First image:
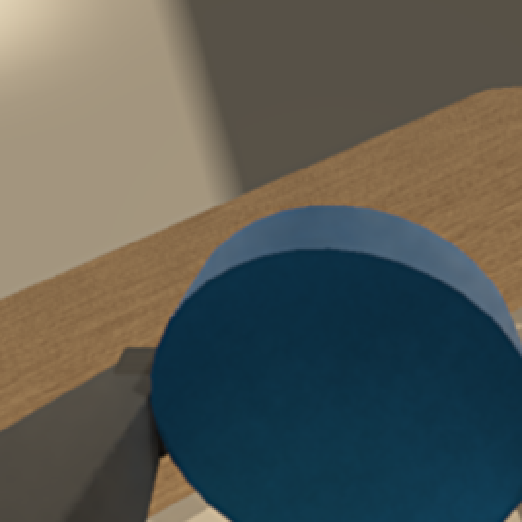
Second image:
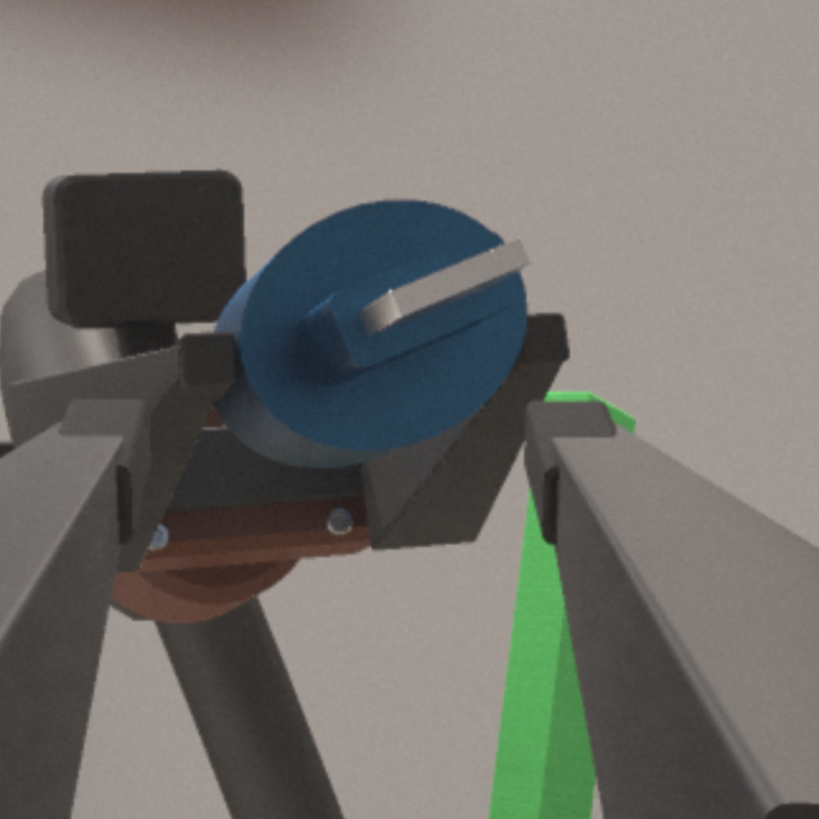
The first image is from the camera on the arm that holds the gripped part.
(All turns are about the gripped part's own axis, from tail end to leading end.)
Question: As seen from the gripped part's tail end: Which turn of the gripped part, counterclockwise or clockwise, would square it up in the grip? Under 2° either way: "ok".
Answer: counterclockwise
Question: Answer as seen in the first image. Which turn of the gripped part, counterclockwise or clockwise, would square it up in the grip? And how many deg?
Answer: counterclockwise, 18.7°
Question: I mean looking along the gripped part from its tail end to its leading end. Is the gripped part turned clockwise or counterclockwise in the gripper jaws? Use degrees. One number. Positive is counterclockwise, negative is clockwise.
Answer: -18.7
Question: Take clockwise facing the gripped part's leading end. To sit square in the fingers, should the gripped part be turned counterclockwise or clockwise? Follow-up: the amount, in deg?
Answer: clockwise, 18.7°
